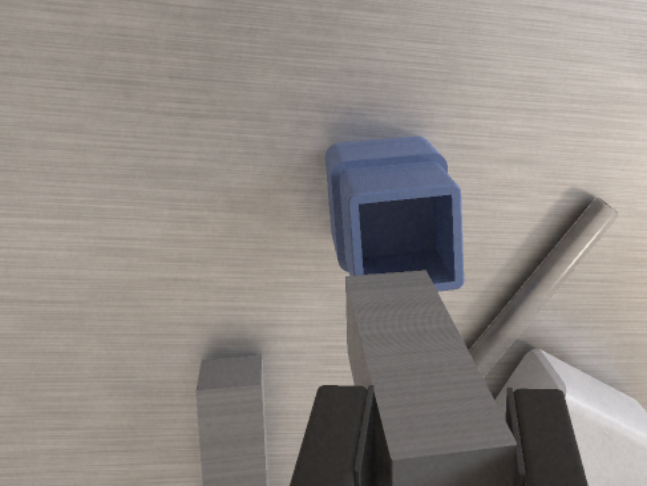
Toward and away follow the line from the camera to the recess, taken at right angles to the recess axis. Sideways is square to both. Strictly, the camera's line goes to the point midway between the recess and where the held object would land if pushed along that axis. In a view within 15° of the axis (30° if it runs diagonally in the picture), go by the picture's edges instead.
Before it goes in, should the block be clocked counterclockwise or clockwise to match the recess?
counterclockwise
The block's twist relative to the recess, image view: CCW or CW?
CW
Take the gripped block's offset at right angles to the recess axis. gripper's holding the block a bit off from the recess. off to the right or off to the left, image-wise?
to the left
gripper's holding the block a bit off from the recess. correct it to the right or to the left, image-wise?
to the right
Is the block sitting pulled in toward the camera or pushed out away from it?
Pushed out away from the camera, 6.5 mm.
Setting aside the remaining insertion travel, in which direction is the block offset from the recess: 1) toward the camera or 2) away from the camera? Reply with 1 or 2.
2
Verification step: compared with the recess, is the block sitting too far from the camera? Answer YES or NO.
YES
